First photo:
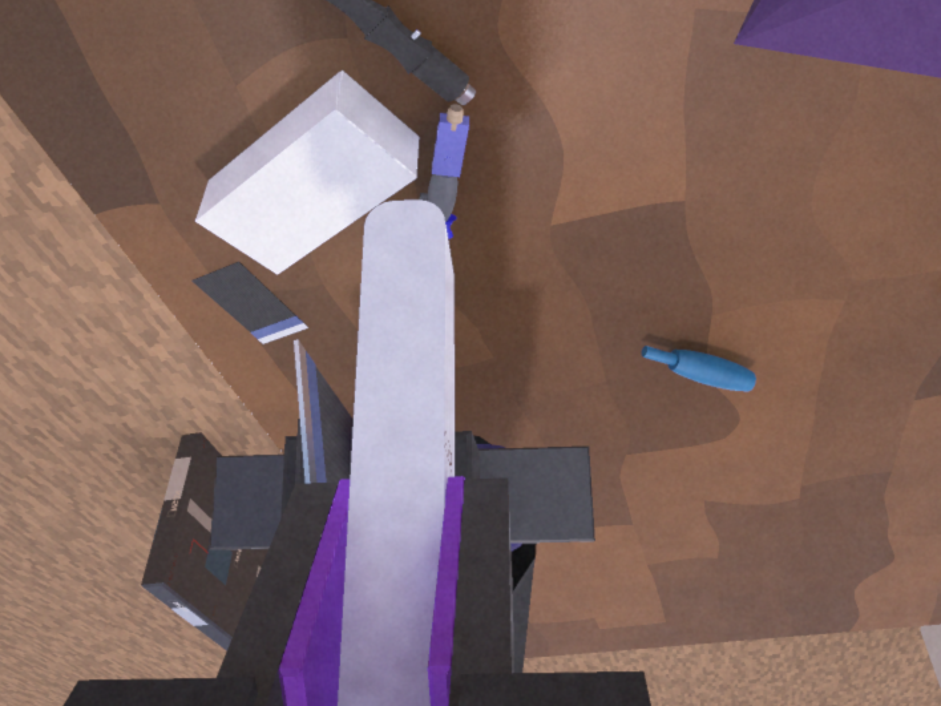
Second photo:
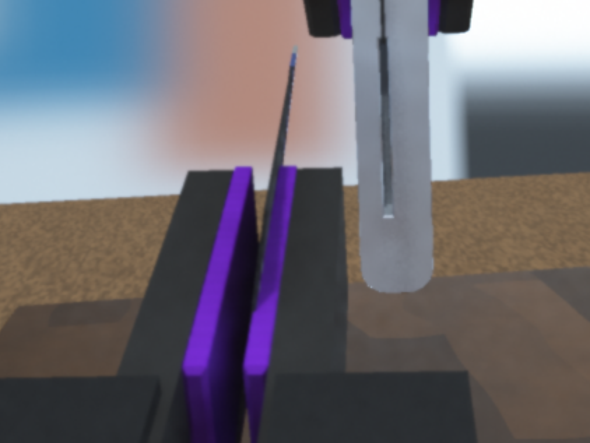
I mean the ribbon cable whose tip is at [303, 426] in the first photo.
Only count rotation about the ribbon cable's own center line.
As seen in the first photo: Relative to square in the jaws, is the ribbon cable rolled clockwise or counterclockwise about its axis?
counterclockwise

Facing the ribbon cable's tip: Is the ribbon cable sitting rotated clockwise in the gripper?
no

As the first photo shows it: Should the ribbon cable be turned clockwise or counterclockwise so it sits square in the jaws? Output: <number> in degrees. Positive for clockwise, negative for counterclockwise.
+9
